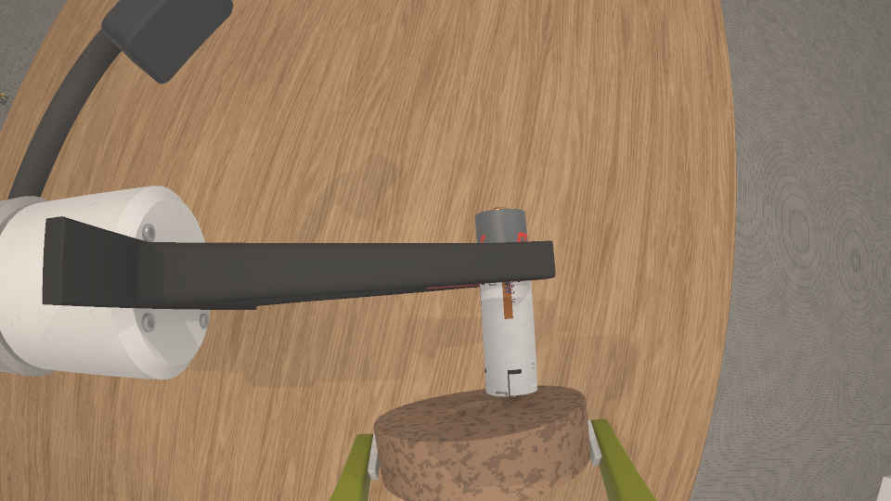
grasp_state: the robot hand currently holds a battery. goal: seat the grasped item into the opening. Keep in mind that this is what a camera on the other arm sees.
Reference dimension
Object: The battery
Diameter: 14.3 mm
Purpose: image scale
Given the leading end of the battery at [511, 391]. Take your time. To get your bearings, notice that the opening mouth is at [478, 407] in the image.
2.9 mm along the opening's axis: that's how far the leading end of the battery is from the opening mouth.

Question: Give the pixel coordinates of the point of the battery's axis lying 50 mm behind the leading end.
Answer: [499, 213]
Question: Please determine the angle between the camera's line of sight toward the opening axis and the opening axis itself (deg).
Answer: 76.8 deg
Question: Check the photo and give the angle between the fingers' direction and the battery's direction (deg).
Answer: 90.0 deg
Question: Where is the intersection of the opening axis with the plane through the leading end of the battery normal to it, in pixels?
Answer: [477, 397]
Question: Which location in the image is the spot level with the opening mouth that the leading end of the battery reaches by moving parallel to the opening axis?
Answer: [513, 401]
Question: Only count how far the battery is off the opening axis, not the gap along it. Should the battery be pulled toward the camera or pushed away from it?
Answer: pulled
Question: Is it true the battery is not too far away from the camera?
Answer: No
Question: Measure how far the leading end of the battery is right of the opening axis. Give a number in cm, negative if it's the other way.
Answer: 0.96
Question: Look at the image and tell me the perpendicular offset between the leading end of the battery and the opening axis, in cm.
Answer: 0.99 cm
